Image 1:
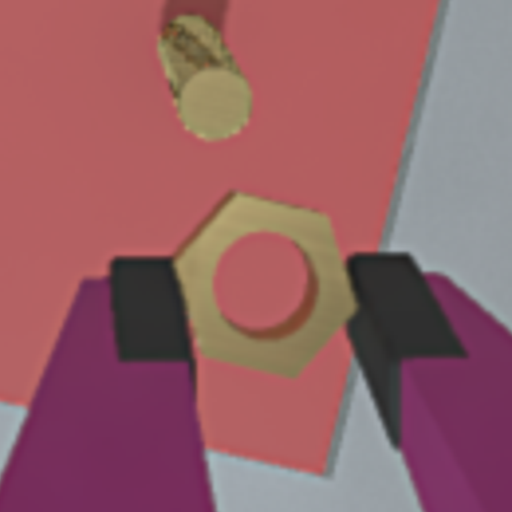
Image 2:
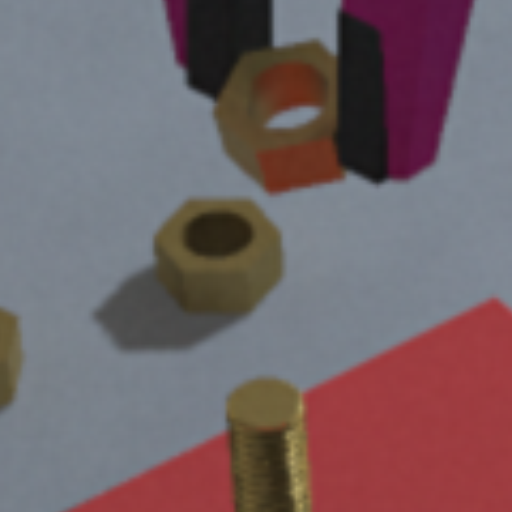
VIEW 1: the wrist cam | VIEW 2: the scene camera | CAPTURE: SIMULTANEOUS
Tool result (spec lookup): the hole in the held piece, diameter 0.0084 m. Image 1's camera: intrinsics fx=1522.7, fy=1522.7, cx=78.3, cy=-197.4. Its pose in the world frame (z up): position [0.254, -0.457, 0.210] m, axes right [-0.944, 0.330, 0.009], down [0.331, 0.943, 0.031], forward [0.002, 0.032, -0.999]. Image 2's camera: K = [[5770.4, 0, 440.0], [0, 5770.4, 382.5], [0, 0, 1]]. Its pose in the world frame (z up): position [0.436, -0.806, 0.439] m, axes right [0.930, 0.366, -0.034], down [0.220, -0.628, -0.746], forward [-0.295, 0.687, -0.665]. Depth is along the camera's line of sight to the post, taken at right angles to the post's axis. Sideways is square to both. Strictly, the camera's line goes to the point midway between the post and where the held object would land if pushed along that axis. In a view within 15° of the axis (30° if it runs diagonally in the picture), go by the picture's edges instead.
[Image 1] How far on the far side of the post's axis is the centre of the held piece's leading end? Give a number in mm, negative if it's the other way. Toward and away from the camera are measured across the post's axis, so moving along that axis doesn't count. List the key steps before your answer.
Image 1: leading end at [256, 276], post at [215, 103]
Image 2: leading end at [299, 140], post at [264, 401]
Let g be the gap along the axis, d the offset away from image 1's camera, and s the offset to the right in image 1
s ≈ -2.3 mm
In image 1 it looks 14.4 mm out along the axis: 0.24 g + 0.97 d + 0.03 s = 14.4
In image 2 it looks 25.1 mm out along the axis: 0.75 g + 0.61 d + 0.26 s = 25.1
Solving: g = 27.7 mm, d = 8.1 mm
=> +8.1
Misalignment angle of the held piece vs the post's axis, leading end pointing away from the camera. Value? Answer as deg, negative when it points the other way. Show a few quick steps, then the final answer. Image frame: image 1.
If it were straight, the held piece would be seen about 20° from end-on
It's seen about 8° from end-on
Its rear end leans 20 - 8 = 12° towards the camera, so its leading end points away from the camera
=> +12
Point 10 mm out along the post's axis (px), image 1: [225, 127]
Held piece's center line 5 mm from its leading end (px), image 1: [263, 283]
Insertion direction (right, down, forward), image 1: [-0.01, -0.03, 1.00]
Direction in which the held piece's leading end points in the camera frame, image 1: [0.01, 0.19, 0.98]
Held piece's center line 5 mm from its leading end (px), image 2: [290, 107]
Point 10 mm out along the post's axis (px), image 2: [259, 326]
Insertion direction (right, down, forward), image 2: [0.03, 0.75, 0.66]
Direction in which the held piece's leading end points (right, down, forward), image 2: [0.17, 0.60, 0.78]
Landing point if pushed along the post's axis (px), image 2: [313, 356]
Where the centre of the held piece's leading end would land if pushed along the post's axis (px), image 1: [222, 182]
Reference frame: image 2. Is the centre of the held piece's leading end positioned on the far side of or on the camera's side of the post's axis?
Far side
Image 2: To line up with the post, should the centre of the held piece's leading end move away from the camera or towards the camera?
Towards
